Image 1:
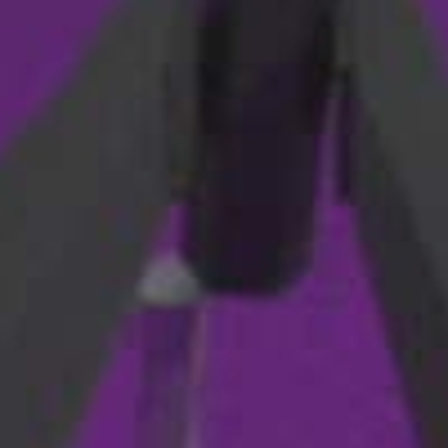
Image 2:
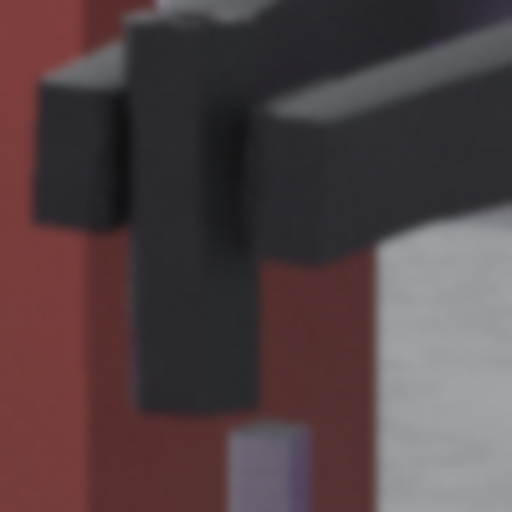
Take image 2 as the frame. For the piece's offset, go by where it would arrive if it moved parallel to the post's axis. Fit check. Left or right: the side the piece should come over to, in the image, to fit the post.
Right
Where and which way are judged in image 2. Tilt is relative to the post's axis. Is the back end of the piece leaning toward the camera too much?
No
